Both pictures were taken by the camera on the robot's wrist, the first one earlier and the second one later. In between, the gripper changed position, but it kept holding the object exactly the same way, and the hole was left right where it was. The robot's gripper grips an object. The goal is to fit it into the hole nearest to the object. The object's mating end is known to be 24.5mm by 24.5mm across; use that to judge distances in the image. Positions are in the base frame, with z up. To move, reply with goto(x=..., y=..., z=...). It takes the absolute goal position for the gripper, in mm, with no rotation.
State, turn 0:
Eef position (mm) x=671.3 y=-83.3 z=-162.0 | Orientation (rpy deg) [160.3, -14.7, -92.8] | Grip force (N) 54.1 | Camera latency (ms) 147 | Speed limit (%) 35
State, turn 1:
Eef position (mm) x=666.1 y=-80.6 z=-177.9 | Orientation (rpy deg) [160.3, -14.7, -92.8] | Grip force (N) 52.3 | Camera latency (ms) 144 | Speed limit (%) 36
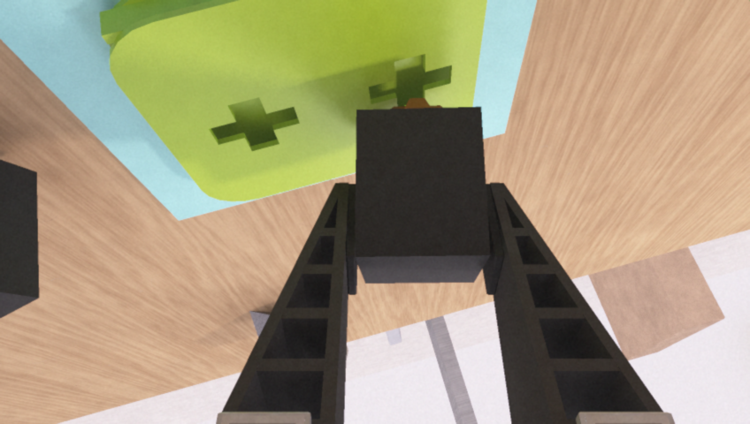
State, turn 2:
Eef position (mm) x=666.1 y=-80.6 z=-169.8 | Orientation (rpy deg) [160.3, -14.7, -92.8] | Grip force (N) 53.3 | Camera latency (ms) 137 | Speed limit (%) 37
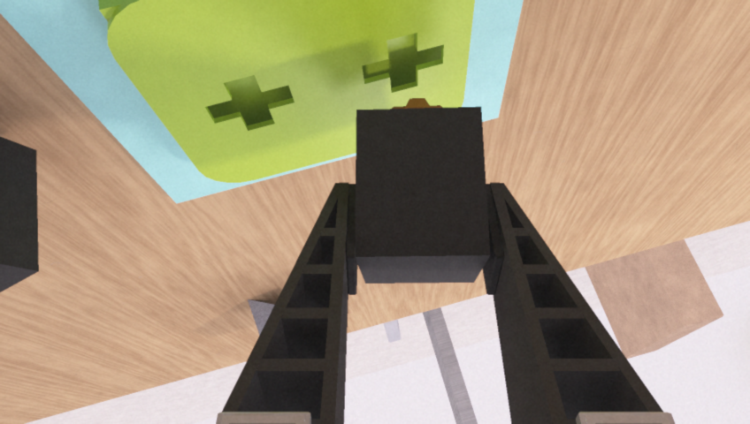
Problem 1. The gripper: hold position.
goto(x=666.1, y=-80.6, z=-169.8)
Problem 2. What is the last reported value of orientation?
[160.3, -14.7, -92.8]
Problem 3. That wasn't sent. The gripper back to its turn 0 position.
goto(x=671.3, y=-83.3, z=-162.0)
